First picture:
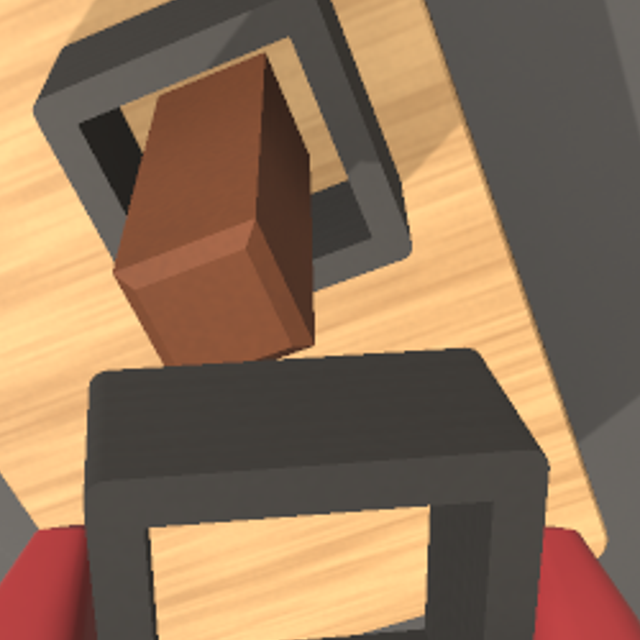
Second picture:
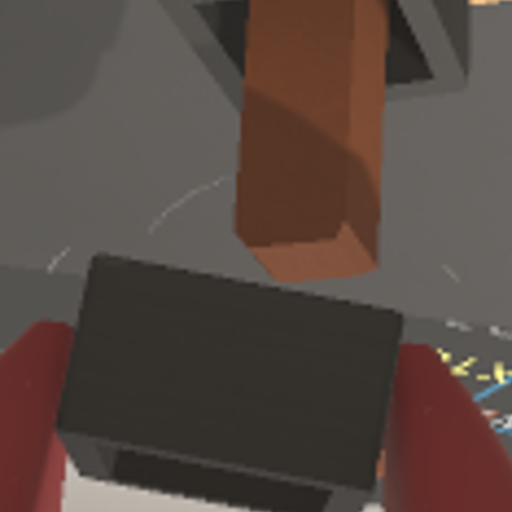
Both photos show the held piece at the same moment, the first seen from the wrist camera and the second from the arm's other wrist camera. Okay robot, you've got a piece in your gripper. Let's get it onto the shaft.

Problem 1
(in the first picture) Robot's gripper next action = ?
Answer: Swing the piece's tail end 7 degrees left and 8 degrees to the far side, pivoting on its leading end. Twist it 22 degrees counterclockwise, as seen from its tail end. Shift the piece 6.2 mm left and 10.2 mm to the near side. Then slide it straight on.
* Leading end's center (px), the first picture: (291, 526)
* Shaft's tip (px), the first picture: (214, 318)
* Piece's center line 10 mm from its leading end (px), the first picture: (311, 609)
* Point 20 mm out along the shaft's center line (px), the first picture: (196, 487)
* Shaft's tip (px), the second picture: (306, 262)
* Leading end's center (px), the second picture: (246, 320)
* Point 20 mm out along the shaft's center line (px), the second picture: (295, 460)
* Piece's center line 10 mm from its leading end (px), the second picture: (224, 430)
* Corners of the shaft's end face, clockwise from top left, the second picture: (249, 248), (335, 239), (361, 276), (279, 283)
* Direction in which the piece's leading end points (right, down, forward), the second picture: [0.19, -0.96, 0.19]
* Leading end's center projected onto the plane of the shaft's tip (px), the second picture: (253, 210)
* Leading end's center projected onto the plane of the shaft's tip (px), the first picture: (291, 438)
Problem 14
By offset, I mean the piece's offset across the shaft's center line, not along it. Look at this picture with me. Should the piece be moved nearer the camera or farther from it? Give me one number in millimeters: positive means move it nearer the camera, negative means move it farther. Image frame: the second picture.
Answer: -10.8 mm
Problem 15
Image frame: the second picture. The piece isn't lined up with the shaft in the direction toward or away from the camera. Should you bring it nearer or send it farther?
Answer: Farther
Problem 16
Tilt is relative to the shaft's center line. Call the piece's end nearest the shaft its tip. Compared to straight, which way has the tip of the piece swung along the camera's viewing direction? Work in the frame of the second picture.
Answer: Toward the camera
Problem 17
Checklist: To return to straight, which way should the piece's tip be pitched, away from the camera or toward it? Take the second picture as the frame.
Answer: The tip should be pitched 7° away from the camera.
